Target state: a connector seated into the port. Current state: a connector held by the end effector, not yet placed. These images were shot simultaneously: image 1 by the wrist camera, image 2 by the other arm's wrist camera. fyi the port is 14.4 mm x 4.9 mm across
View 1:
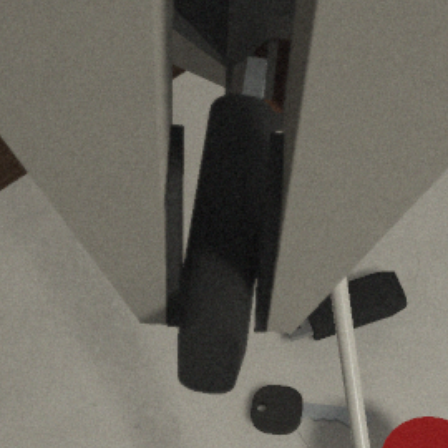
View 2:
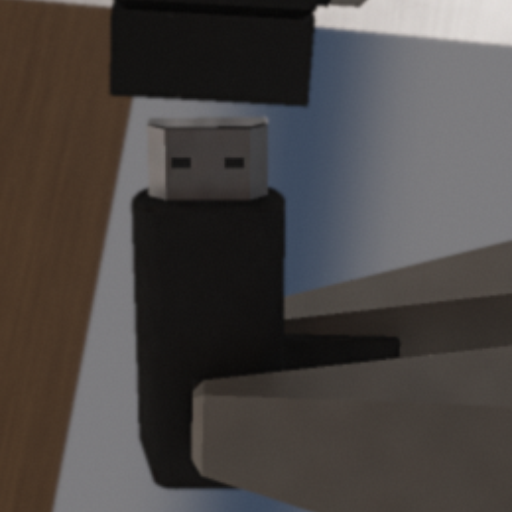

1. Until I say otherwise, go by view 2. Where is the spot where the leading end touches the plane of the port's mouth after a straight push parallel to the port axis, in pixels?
(209, 92)
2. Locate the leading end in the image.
(207, 122)
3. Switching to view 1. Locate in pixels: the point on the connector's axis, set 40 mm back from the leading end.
(213, 320)
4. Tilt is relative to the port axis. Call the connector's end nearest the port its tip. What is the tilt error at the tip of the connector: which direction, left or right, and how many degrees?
Right, 4°
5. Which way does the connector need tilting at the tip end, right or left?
Left
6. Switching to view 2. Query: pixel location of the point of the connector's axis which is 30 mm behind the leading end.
(210, 357)
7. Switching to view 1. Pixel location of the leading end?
(248, 94)
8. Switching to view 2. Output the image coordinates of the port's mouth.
(209, 83)
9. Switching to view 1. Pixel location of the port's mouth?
(270, 76)
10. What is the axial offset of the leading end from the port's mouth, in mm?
3.6 mm
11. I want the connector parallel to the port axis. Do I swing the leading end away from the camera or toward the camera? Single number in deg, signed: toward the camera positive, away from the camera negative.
4
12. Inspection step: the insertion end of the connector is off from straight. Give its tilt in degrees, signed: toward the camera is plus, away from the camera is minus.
-4°
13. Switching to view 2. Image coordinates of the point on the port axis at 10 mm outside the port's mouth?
(205, 163)
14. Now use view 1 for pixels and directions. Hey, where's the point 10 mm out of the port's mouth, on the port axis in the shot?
(268, 131)
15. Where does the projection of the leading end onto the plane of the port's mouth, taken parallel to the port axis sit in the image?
(249, 74)
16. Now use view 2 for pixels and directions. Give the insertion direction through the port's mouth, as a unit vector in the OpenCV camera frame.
[0.06, -0.90, -0.42]
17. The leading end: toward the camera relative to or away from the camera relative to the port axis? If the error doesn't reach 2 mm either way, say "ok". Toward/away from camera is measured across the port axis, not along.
Toward
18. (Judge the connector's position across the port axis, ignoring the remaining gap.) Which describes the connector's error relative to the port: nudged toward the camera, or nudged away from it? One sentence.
It's nudged toward the camera.
